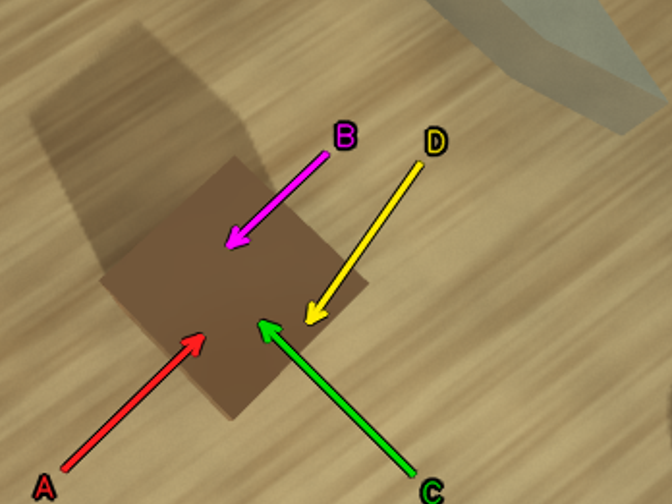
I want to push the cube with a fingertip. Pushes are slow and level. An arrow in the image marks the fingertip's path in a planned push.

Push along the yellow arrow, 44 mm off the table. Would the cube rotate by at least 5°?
Yes.
